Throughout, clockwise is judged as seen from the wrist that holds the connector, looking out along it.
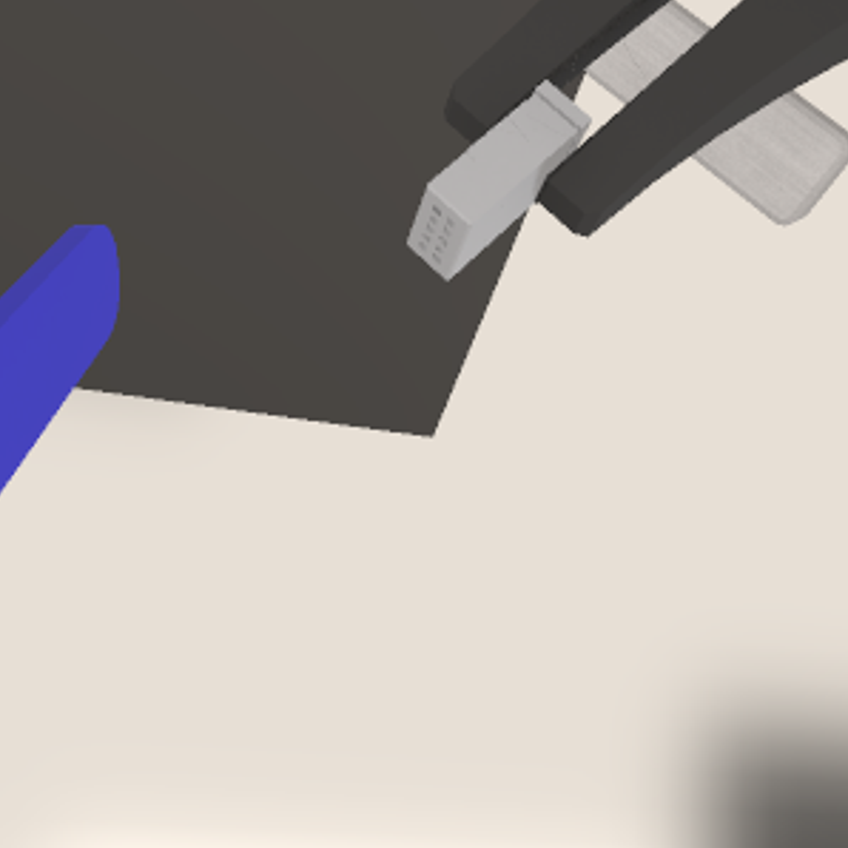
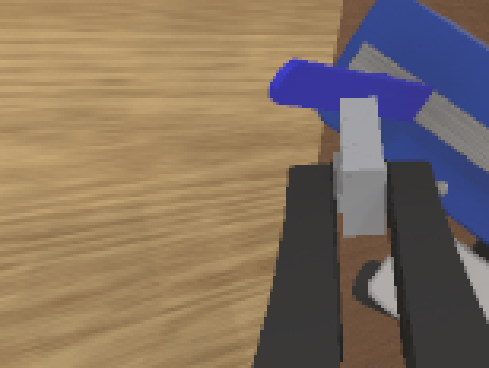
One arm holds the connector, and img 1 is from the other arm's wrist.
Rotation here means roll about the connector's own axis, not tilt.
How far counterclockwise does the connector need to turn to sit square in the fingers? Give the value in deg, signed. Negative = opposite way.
0
